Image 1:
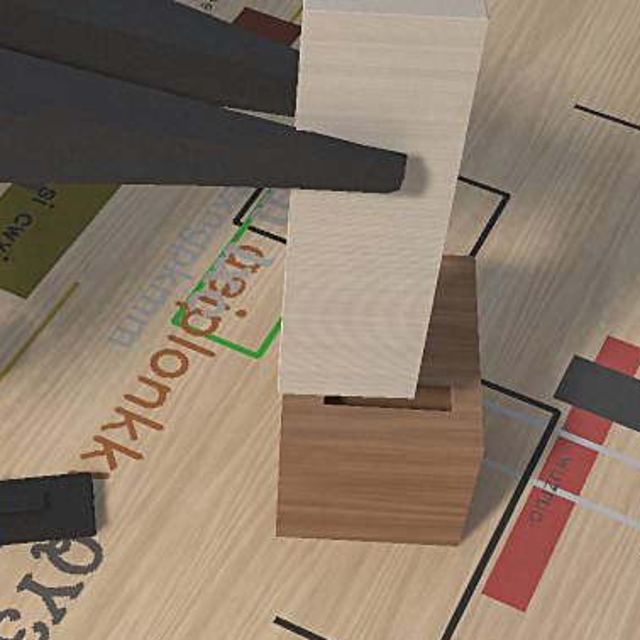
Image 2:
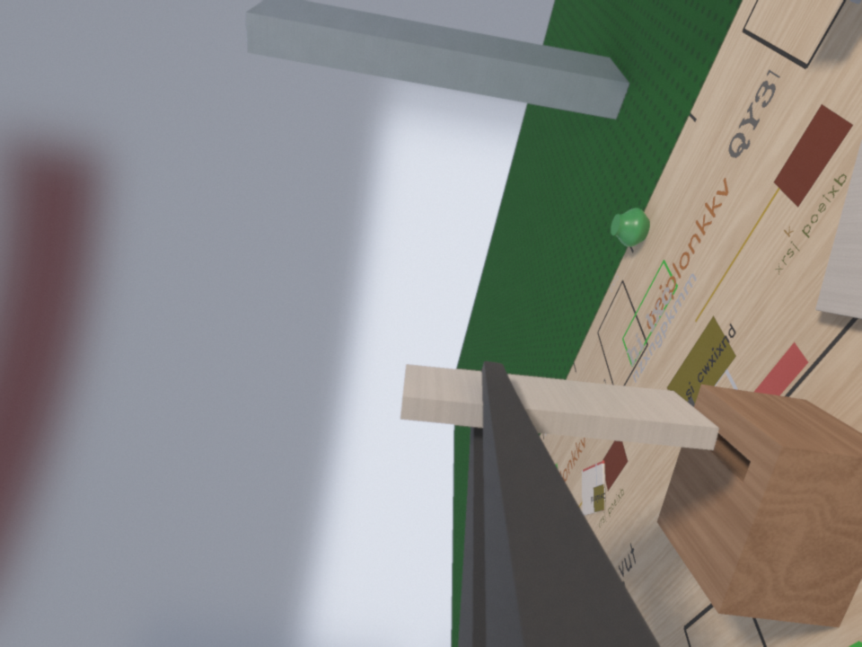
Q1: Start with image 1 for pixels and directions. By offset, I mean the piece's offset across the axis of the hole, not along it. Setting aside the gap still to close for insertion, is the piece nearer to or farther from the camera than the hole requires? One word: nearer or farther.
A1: nearer
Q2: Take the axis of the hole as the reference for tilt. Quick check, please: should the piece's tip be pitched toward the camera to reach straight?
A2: No
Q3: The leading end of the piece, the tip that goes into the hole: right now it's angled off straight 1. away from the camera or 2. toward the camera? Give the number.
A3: 2
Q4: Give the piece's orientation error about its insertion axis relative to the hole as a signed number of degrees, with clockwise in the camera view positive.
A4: -2°
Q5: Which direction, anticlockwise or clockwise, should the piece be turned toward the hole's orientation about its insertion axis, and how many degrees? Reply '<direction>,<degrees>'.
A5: clockwise,2
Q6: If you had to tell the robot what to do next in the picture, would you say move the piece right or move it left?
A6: I'd say move it right.
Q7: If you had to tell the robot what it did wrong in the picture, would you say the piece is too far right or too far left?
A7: I'd say it's too far left.
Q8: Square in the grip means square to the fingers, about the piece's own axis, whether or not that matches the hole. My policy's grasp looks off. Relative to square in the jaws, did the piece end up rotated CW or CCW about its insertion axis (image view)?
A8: CCW
